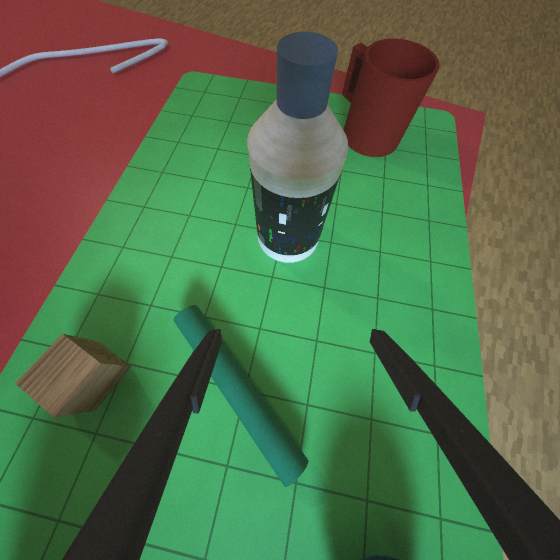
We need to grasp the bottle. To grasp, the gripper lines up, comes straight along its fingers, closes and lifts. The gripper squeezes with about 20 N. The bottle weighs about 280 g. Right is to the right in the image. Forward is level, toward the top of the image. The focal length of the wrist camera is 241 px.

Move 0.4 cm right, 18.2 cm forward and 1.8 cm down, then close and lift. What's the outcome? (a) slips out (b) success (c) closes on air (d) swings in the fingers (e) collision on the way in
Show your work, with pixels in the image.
Open fingertips: (252, 106) and (334, 108)
Their height above the table: 9.3 cm
Way in: clear.
The fingers overlap it by 9.2 cm from their tips.
Width at the pads: 2.3 cm
Once gripped, the pads press on it head-on.
Weight: about 280 g
Center of mass: (292, 191)
The pads can hold that.
Answer: b

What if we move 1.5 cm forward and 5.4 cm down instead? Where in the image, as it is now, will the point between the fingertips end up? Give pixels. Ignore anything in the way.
(288, 326)

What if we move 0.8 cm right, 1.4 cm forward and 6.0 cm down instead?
(299, 329)

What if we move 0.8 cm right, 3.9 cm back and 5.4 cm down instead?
(303, 418)
